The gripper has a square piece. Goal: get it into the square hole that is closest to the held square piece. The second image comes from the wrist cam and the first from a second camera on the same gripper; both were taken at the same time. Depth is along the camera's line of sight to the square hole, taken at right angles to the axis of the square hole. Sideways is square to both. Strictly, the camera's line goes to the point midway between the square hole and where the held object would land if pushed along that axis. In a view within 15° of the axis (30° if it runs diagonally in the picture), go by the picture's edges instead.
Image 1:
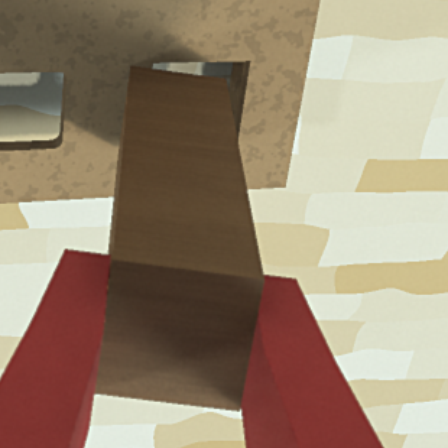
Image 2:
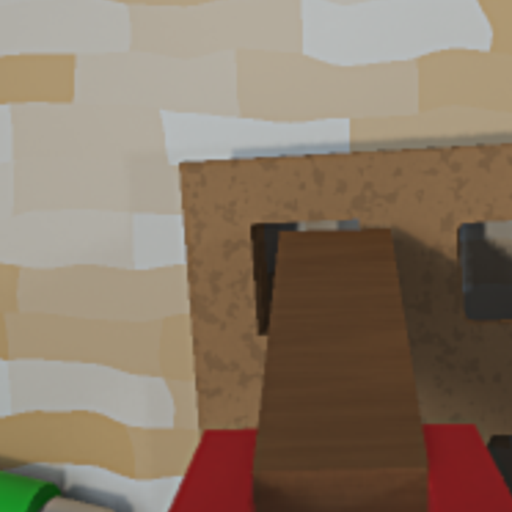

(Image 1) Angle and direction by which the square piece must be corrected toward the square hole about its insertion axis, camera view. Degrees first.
4° counterclockwise
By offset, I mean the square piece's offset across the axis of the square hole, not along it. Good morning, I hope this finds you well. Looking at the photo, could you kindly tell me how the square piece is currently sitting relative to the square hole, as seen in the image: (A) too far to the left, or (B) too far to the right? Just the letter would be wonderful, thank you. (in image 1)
A
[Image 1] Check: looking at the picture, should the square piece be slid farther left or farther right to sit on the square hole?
Farther right
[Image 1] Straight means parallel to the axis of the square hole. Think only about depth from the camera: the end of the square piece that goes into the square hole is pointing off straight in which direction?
Away from the camera
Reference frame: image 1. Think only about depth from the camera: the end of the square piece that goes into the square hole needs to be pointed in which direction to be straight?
Toward the camera
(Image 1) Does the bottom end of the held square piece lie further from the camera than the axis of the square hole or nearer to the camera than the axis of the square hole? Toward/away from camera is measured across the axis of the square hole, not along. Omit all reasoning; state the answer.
Nearer
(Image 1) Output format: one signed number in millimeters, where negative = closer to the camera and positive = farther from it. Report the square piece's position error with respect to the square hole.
-3
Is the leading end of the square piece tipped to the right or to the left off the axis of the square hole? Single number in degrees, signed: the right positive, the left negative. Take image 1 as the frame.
7
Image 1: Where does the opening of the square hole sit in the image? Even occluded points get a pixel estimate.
(196, 106)
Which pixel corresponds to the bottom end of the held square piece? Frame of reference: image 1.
(171, 117)
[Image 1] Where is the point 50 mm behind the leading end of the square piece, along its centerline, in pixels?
(174, 237)
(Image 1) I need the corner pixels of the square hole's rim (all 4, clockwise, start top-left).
(153, 63), (250, 60), (237, 146), (143, 150)
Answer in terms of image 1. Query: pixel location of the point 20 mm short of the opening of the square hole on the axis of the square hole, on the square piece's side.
(229, 168)
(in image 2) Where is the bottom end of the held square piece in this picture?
(336, 282)
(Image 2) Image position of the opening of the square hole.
(307, 278)
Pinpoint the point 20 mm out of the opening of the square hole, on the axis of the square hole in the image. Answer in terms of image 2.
(266, 297)
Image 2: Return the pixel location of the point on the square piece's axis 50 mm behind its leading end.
(339, 426)
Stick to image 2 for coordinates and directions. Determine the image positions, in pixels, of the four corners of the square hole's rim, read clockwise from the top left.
(249, 223), (359, 219), (366, 333), (257, 335)
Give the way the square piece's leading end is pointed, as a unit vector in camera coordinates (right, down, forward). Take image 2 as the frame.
[-0.01, -0.31, 0.95]
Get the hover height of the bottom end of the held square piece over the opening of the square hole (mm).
4 mm
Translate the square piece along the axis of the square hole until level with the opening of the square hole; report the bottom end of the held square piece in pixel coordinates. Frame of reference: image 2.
(343, 278)
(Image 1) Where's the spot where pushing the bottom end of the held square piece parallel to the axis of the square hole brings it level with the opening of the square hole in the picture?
(165, 106)
